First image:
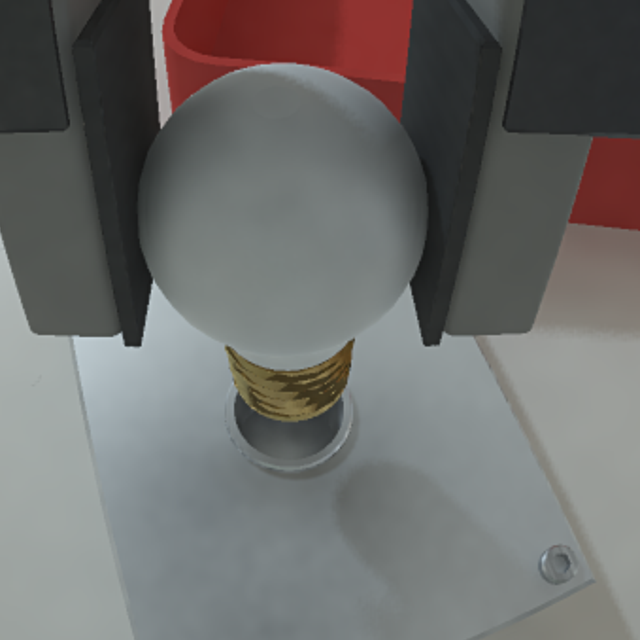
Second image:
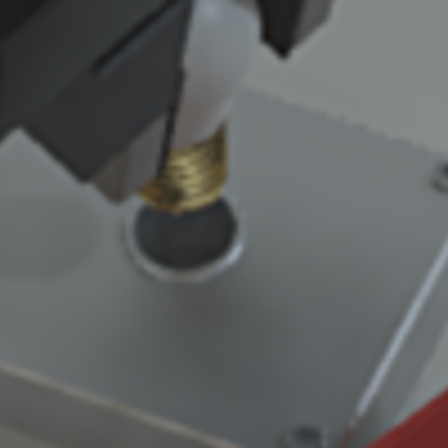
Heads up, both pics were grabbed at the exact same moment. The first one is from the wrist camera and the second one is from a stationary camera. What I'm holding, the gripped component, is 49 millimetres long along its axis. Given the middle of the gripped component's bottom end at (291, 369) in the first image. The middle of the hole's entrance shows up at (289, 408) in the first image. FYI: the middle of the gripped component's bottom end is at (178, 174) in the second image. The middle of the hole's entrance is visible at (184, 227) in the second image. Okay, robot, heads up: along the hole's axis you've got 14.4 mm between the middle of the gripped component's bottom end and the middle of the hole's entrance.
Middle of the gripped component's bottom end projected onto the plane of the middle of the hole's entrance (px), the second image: (185, 227)
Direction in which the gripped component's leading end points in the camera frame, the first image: [0.05, 0.63, 0.77]
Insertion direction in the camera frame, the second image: [0.04, 0.51, 0.86]
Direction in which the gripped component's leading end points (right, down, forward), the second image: [0.00, 0.55, 0.84]
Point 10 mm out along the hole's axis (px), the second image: (179, 191)

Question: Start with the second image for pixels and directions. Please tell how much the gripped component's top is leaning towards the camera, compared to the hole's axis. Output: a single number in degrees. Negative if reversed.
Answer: -2.0
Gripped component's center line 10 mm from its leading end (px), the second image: (175, 135)
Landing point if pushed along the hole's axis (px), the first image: (288, 408)

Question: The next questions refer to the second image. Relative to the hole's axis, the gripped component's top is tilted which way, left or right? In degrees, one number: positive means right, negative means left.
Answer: 2.5
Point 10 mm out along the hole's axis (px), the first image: (291, 382)
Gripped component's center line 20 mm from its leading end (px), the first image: (287, 293)

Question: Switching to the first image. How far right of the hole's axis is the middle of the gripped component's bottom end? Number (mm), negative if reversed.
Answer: -0.1
